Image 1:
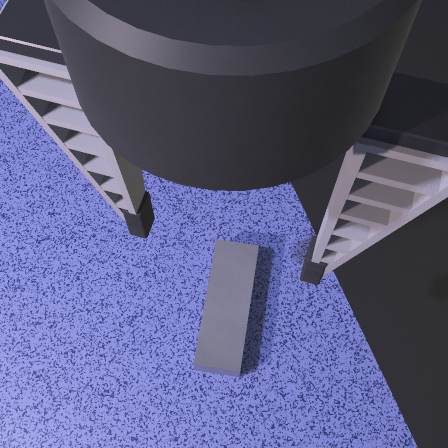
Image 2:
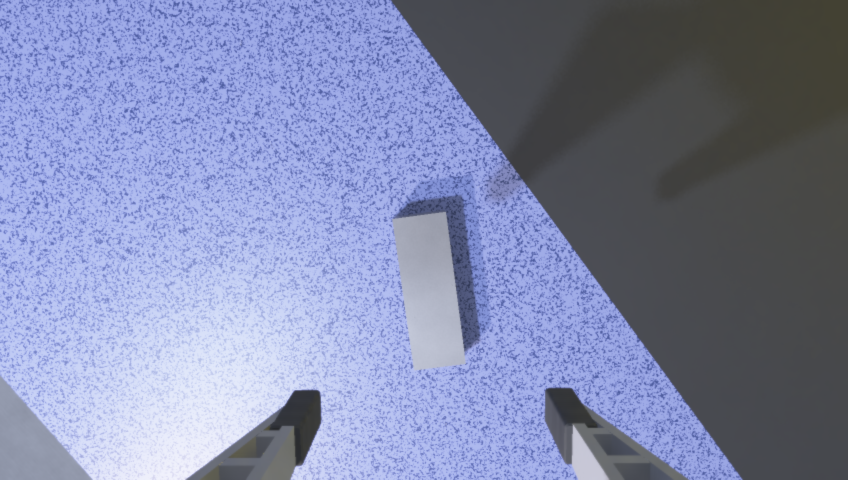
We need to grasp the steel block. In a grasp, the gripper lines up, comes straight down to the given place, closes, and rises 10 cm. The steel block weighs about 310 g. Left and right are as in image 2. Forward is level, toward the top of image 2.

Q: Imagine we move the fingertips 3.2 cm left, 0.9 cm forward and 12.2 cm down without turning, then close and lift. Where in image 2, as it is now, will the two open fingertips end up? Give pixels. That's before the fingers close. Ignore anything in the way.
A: (309, 293) and (437, 291)

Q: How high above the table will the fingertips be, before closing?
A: 0.7 cm

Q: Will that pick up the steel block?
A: No.
